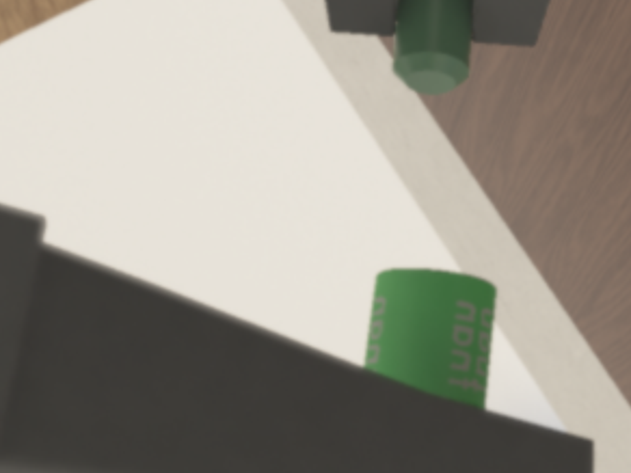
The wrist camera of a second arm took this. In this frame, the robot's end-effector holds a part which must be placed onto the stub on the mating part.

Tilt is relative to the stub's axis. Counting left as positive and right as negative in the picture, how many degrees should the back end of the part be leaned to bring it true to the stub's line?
-3°
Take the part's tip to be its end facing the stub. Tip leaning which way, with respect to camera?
Toward the camera.
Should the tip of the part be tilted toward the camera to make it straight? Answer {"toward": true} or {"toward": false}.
{"toward": false}
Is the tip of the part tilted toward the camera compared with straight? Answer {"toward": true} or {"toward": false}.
{"toward": true}
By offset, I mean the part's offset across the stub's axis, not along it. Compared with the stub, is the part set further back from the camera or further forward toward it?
Further back
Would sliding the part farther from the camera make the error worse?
Yes
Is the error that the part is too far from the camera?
Yes
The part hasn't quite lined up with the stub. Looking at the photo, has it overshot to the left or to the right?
It has overshot to the right.
